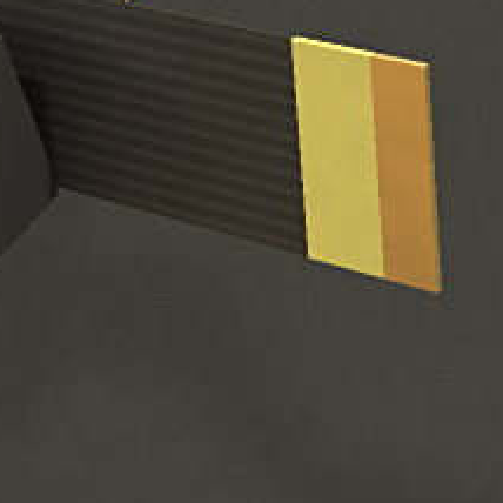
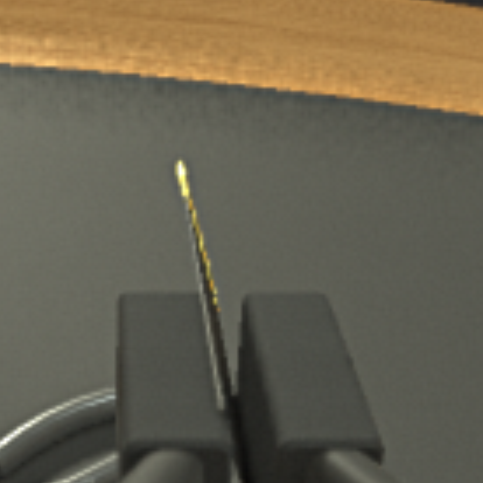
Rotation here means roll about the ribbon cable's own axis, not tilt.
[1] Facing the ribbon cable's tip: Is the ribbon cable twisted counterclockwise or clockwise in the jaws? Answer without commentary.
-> clockwise
